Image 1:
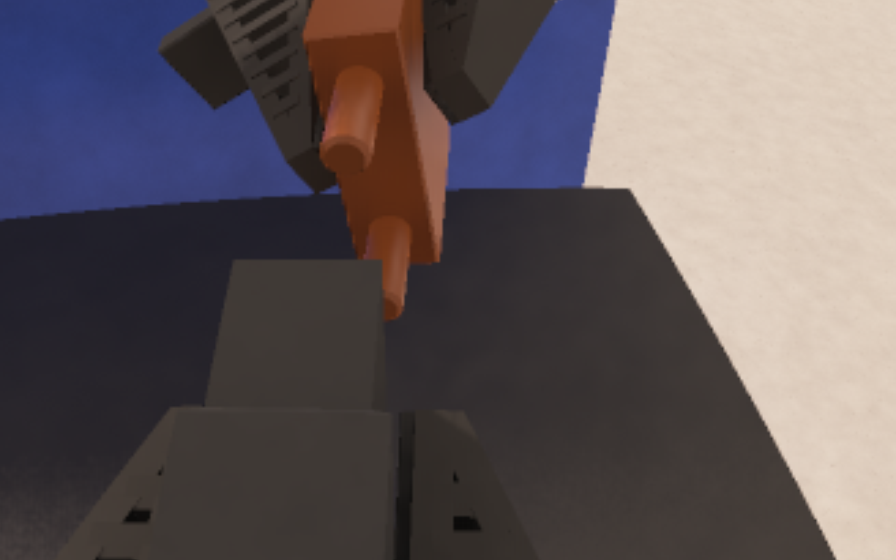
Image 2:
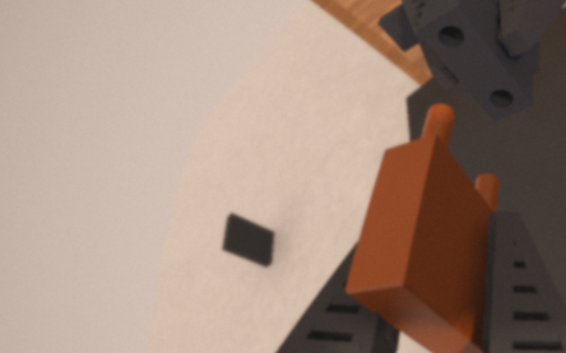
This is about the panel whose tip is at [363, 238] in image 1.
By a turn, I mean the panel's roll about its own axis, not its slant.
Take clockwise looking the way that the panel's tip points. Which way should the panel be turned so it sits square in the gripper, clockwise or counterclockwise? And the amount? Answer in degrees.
24.6 degrees clockwise
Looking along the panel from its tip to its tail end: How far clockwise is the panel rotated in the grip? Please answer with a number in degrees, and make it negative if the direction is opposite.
24.6
